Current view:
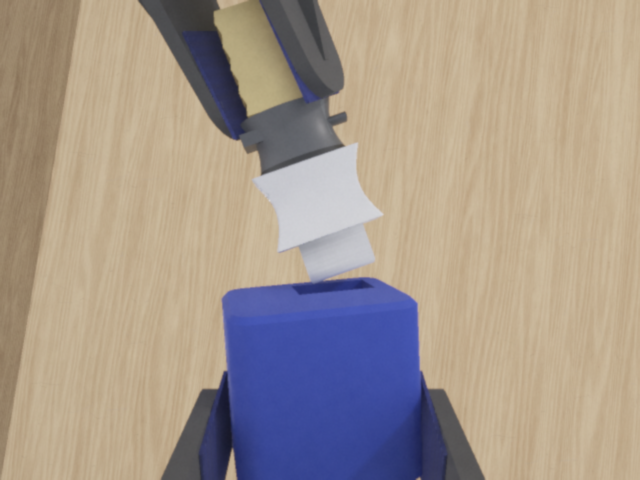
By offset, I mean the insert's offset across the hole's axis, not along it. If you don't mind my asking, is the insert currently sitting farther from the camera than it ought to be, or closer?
farther
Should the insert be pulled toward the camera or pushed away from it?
pulled
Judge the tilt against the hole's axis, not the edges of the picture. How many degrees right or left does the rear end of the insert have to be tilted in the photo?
16.7° right.
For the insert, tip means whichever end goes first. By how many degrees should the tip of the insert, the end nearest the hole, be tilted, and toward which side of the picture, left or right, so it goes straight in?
16.7° to the left
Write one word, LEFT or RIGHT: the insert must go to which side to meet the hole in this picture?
LEFT
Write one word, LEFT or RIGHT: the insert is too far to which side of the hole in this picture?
RIGHT
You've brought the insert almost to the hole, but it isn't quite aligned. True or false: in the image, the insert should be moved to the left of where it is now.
True
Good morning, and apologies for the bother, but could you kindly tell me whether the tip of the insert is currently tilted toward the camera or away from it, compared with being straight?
Toward
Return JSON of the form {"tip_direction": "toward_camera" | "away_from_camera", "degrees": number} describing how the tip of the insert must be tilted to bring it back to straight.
{"tip_direction": "away_from_camera", "degrees": 7.1}
